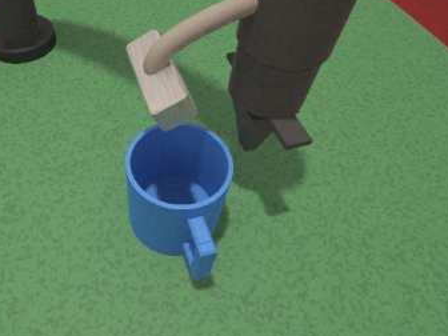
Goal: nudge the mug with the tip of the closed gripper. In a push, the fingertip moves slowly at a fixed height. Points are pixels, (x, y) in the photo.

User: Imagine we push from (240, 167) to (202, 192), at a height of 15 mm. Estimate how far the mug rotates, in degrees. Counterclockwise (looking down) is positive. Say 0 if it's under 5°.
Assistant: 0
